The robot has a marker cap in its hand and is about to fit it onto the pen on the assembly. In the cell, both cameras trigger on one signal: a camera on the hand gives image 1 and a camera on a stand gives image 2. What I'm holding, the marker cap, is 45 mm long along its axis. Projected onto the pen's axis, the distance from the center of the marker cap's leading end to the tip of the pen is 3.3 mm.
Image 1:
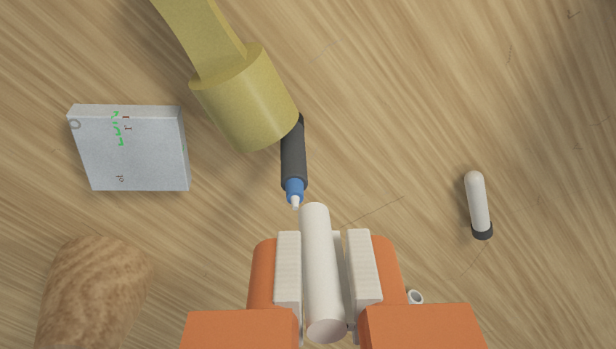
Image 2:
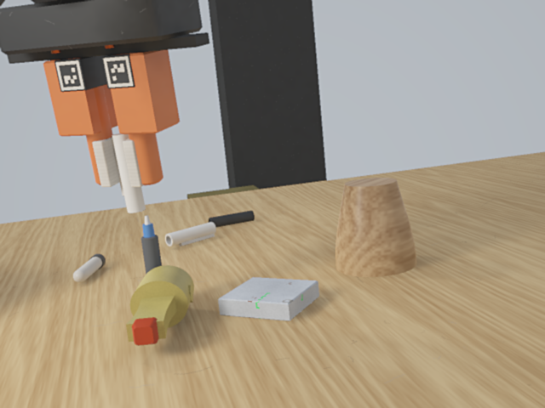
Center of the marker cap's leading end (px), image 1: (313, 213)
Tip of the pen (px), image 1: (295, 208)
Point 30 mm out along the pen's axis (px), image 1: (298, 281)
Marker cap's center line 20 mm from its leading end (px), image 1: (318, 257)
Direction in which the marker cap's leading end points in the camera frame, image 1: [-0.07, -0.58, 0.81]
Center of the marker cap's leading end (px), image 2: (136, 210)
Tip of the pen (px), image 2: (146, 215)
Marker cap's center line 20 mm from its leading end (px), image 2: (130, 177)
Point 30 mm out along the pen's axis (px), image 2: (139, 164)
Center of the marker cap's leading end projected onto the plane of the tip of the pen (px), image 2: (137, 216)
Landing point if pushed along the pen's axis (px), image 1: (312, 206)
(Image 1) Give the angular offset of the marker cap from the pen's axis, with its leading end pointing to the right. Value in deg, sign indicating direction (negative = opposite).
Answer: -1.1
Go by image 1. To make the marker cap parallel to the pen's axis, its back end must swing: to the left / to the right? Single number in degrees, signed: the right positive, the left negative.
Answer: -1.1
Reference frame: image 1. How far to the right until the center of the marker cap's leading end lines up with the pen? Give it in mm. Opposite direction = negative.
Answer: -6.0
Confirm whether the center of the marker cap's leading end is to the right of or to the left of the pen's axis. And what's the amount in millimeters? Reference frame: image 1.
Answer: 6.0 mm right
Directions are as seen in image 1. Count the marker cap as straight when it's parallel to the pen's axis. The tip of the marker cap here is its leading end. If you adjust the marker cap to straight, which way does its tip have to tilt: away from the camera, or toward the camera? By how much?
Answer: Toward the camera, 4.1 degrees
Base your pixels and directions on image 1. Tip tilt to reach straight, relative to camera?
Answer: 4.1° toward the camera.
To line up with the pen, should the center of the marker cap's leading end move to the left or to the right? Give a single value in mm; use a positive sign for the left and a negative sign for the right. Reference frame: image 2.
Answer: -5.1
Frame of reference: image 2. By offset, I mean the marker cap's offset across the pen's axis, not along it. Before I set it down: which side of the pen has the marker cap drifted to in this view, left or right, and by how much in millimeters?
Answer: Left, 5.1 millimeters
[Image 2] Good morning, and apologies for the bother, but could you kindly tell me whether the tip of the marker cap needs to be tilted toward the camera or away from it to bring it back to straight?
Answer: Toward
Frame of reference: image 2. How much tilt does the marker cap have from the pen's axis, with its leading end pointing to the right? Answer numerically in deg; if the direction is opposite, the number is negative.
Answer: 3.2
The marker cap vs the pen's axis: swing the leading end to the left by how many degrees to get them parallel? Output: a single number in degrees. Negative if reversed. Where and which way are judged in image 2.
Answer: 3.2
